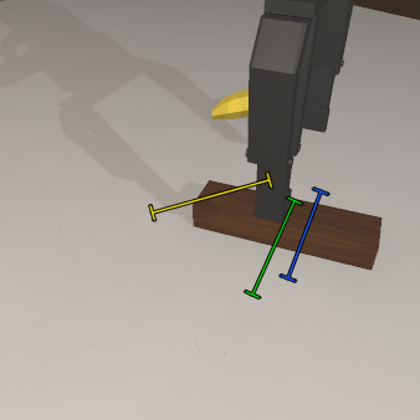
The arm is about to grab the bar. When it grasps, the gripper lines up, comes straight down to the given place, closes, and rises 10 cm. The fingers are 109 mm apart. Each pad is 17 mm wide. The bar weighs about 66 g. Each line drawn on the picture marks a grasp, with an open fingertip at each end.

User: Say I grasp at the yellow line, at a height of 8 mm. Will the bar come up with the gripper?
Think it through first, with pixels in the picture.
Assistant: Open fingertips: (152, 212) and (269, 180)
Way in: clear.
The fingers overlap it by 14 mm from their tips.
They meet a corner or a slope.
That's too steep for friction to hold.
Answer: No
